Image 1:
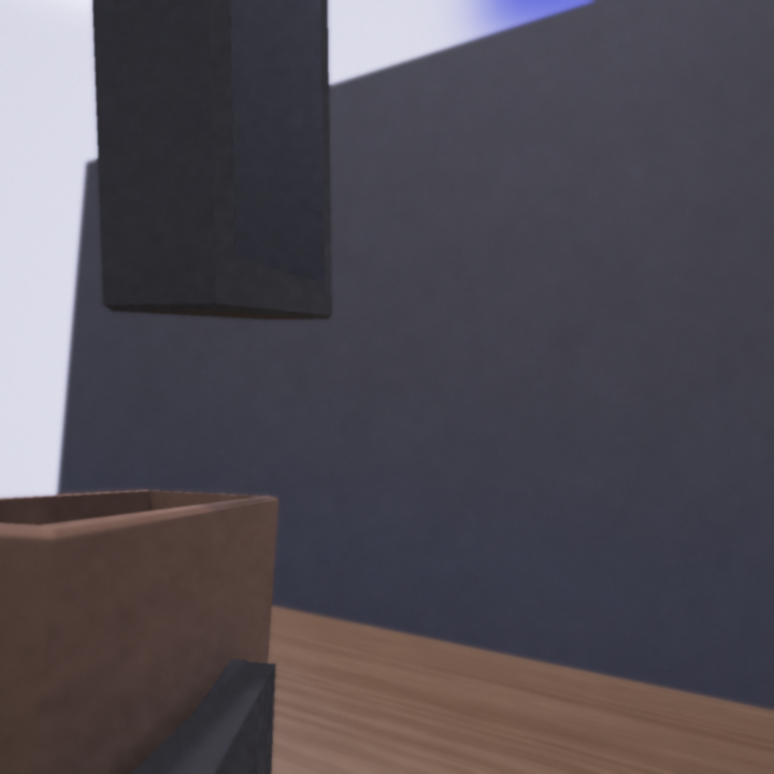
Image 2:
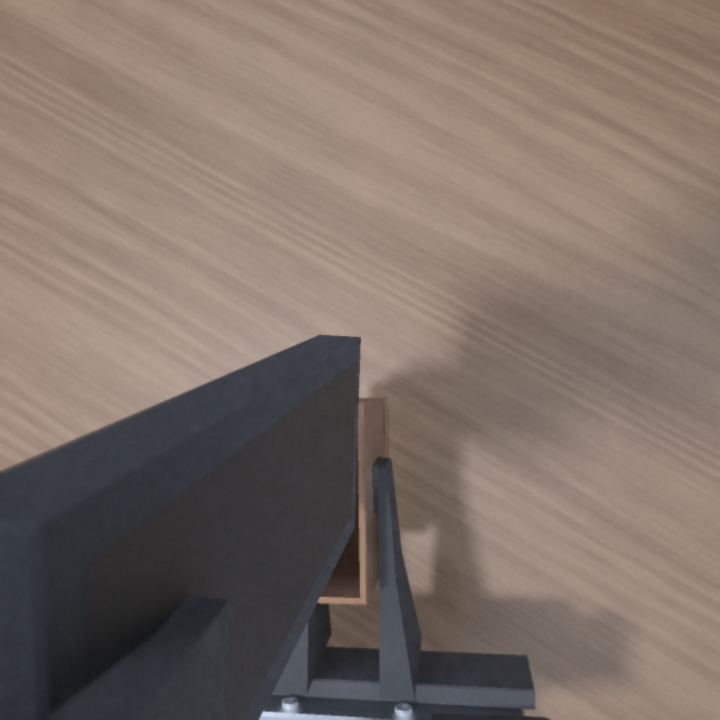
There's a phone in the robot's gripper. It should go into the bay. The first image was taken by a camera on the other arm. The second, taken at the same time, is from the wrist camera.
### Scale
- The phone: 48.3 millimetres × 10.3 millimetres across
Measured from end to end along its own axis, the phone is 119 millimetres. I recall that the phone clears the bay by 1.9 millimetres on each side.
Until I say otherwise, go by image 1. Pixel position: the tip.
[248, 316]

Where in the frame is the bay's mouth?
[117, 500]

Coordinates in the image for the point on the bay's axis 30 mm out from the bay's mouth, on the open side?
[147, 174]

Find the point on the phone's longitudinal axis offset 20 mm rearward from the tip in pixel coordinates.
[245, 145]

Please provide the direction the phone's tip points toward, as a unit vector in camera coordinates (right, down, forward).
[0.01, 1.00, 0.08]

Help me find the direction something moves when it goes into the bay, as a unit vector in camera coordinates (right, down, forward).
[-0.05, 0.99, -0.12]

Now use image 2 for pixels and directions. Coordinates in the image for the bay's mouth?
[334, 502]

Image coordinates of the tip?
[337, 432]

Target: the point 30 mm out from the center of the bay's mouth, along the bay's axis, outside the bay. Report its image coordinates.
[310, 521]

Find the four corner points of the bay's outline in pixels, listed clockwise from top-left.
[308, 409], [357, 408], [360, 598], [310, 596]

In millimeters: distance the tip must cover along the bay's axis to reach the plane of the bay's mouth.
21.3 mm

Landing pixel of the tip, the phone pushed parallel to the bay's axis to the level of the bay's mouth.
[351, 428]

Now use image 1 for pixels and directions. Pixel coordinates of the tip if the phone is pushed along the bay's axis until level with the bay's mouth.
[236, 497]

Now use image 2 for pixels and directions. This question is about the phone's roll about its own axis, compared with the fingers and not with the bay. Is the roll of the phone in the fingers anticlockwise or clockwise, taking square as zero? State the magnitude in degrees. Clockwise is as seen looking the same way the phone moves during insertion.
1° anticlockwise

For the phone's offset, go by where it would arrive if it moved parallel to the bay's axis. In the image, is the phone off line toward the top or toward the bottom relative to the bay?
Toward the top

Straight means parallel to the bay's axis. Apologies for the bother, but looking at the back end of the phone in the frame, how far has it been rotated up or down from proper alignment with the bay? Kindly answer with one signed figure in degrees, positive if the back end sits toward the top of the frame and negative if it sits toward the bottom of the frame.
-12°

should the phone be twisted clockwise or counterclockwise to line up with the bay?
counterclockwise

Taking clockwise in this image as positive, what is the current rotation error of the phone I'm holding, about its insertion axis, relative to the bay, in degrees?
+5°

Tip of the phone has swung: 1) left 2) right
2

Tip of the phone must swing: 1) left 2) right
1
